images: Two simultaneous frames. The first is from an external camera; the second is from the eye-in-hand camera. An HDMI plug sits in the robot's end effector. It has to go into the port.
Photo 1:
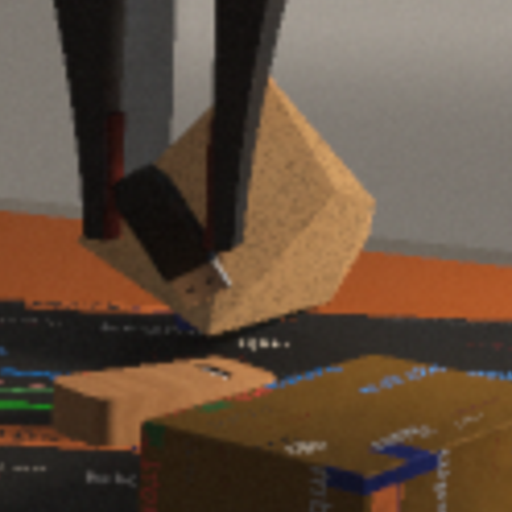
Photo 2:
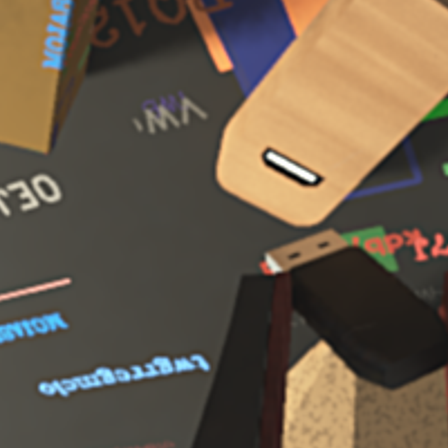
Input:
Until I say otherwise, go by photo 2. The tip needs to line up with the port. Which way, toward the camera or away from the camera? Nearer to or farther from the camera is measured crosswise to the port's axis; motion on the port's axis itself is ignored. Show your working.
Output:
Photo 2: tip at (299, 250), port at (291, 169)
Photo 1: tip at (210, 295), port at (215, 370)
Let g be the gap along the axis, d the offset away from photo 2's camera, and s the offset to the right in photo 2
s ≈ 3.2 mm
In photo 2 it looks 15.0 mm out along the axis: 0.64 g + 0.77 d - 0.01 s = 15.0
In photo 1 it looks 20.9 mm out along the axis: 0.97 g + 0.22 d + 0.09 s = 20.9
Solving: g = 20.7 mm, d = 2.3 mm
=> Toward
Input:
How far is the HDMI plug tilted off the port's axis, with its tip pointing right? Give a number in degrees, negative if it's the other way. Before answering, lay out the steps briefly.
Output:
Tip at (299, 250)
30 mm back along its center line: (384, 331)
If it were straight, that would be at (290, 378)
The difference has a component of 88.7 px right
At about 6.06 px/mm, that's 88.7 / 6.06 = 14.6 mm
Its rear end leans asin(14.6 / 30) = 29° that way, so its tip points left
=> -29
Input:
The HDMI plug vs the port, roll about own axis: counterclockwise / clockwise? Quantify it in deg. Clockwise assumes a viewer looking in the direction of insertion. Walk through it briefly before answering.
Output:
Across its tip, its midline runs from (266, 262) to (331, 238)
Matched to the port, that would run from (270, 241) to (327, 259)
So it's rolled about 37° counterclockwise
=> 37° counterclockwise
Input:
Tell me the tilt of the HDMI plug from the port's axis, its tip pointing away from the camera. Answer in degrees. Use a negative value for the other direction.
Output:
18
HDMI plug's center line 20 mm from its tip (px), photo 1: (171, 235)
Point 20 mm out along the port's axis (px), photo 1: (217, 300)
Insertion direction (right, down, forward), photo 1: [0.00, 0.99, 0.11]
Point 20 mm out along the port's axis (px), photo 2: (284, 237)
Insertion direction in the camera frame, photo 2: [0.00, -0.75, 0.67]
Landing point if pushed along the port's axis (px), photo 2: (305, 180)
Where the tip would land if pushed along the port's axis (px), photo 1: (208, 367)
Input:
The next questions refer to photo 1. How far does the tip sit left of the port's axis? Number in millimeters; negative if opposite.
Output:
2.1
